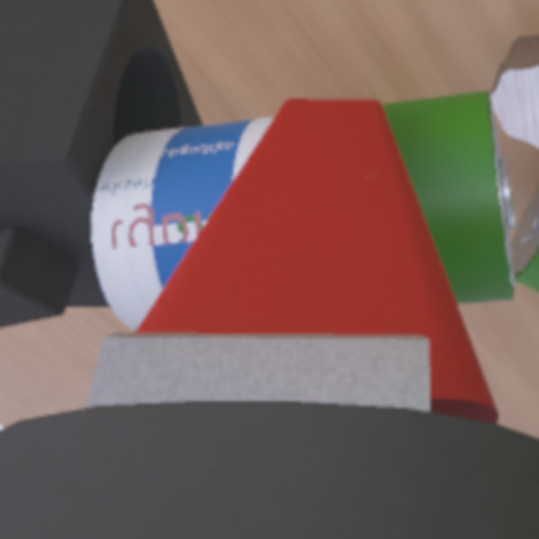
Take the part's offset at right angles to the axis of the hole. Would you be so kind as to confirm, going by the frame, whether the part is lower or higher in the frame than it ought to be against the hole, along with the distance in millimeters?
Lower, 16.3 mm
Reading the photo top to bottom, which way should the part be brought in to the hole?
Toward the top
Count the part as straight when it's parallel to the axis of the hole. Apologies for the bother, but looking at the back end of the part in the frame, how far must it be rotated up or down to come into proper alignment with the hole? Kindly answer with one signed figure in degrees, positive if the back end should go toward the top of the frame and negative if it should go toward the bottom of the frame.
-5°
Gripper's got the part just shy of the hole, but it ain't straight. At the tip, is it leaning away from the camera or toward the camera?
Away
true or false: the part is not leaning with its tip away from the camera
false
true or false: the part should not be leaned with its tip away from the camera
true
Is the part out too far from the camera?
No
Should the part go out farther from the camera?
Yes
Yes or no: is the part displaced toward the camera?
Yes
